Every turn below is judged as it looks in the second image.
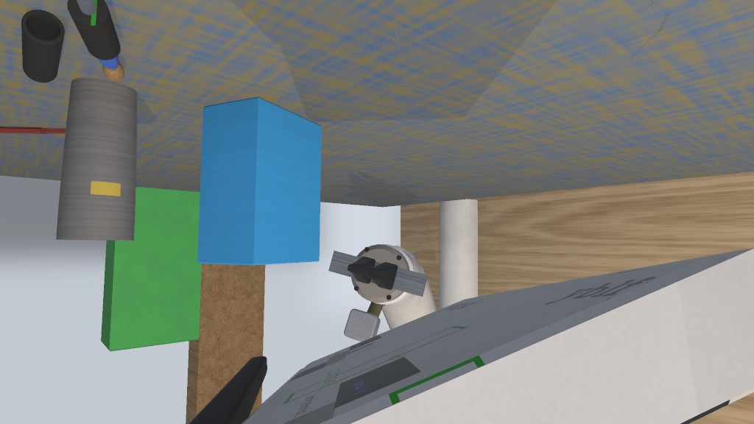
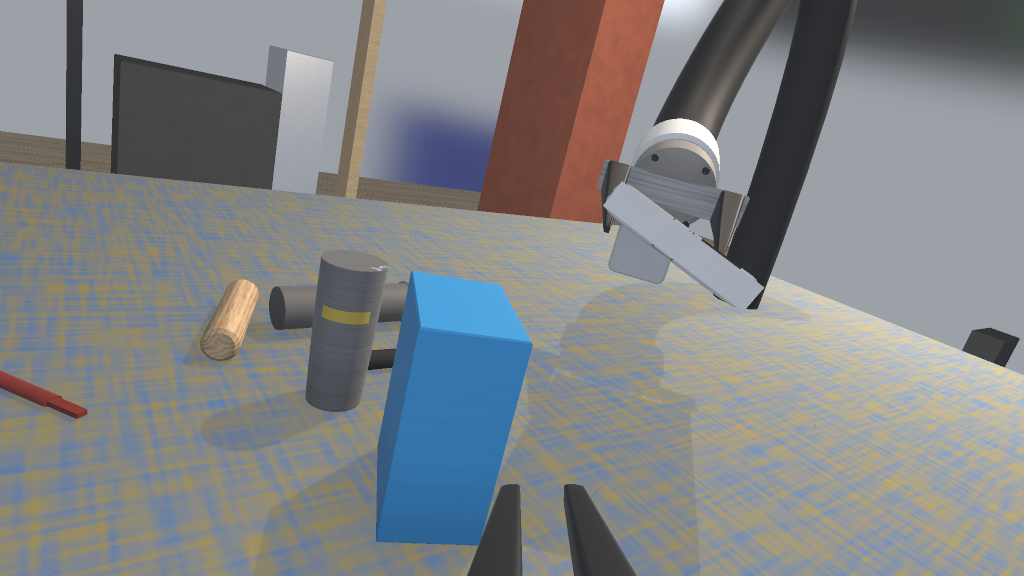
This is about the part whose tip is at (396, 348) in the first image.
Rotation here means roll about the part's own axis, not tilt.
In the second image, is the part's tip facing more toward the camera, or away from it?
Toward
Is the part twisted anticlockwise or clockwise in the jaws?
Clockwise
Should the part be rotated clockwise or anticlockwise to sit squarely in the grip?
Anticlockwise
